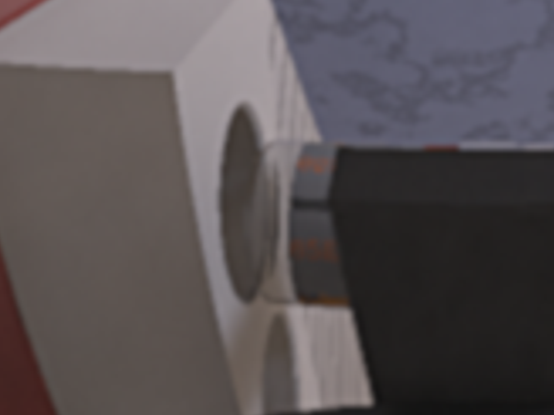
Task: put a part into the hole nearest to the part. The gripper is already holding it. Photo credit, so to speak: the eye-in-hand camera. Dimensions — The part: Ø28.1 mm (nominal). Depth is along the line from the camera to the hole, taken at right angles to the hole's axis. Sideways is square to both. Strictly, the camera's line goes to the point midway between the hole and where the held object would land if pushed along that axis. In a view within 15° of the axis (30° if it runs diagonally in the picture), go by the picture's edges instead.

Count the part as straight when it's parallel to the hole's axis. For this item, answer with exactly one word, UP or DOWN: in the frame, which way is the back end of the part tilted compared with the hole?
DOWN
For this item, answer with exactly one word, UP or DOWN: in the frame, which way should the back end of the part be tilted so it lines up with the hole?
UP
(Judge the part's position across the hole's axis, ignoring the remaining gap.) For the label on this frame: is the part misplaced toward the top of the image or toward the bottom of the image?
Bottom
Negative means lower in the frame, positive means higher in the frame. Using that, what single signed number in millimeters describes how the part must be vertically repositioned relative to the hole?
+3 mm
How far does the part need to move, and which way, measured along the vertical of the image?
3 mm toward the top
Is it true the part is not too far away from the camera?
No
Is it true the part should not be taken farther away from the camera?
Yes
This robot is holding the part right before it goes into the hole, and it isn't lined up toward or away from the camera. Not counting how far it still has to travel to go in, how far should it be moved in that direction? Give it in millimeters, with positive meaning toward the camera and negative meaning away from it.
+7 mm
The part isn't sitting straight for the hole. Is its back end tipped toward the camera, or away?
Toward
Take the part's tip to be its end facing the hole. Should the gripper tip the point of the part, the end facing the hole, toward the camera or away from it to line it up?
Toward the camera
